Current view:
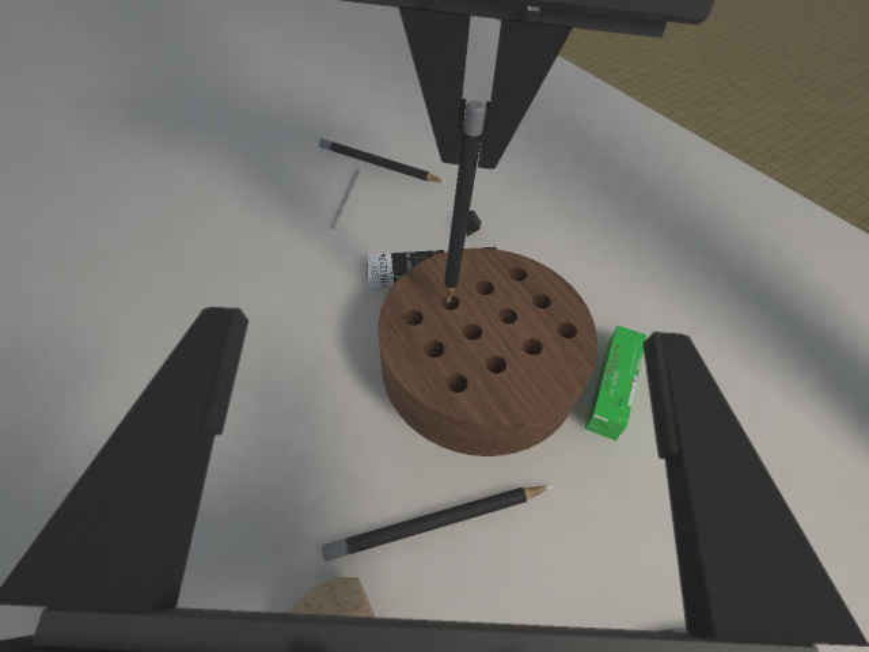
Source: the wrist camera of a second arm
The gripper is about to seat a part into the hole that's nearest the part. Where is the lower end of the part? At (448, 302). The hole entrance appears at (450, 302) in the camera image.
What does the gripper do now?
It's lined up and straight, so guide it straight in.
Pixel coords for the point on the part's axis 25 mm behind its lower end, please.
(452, 275)
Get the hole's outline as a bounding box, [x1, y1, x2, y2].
[440, 294, 459, 309]
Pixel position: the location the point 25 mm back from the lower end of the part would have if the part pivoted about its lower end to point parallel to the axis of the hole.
(450, 274)
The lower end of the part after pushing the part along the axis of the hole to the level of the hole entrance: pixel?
(448, 303)
